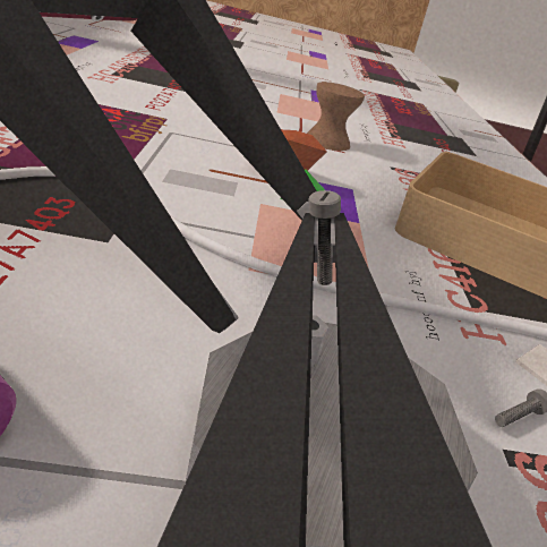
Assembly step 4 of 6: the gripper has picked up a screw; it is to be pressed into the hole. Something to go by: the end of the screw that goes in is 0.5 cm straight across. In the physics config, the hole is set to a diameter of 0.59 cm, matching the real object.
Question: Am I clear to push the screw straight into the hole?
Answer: No. Tilt the screw's rear end 13 degrees right and 3 degrees away from the camera, pivoting on its lower end. Move the screw 6 mm away from the camera. Then guide it straight in.
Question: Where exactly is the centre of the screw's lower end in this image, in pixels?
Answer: (324, 281)
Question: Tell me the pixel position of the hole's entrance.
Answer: (311, 324)
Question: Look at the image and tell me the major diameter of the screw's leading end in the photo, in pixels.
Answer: 15 px
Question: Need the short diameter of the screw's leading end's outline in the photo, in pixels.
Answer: 9 px
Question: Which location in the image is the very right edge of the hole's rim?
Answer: (319, 327)
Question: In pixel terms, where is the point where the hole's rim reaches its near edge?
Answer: (309, 329)
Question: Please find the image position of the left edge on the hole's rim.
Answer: (303, 322)
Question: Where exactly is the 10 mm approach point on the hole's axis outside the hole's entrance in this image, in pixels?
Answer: (317, 301)
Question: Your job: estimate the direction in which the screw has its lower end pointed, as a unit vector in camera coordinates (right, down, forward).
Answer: [0.00, 0.91, 0.40]
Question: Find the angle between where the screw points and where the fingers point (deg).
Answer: 90 degrees
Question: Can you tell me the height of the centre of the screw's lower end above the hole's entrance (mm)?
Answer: 22 mm
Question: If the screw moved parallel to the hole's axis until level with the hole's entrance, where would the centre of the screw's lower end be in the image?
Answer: (309, 335)
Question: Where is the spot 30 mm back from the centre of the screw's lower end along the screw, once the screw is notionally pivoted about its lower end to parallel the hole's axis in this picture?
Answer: (348, 198)
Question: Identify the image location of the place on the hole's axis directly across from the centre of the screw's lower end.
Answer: (326, 271)
